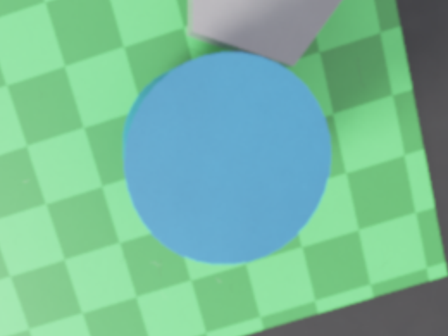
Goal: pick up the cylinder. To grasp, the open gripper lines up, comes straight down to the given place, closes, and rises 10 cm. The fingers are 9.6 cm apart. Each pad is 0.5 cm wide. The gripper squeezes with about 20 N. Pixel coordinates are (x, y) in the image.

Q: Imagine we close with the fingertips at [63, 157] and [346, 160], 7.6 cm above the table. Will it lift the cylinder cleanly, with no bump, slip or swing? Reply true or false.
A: true
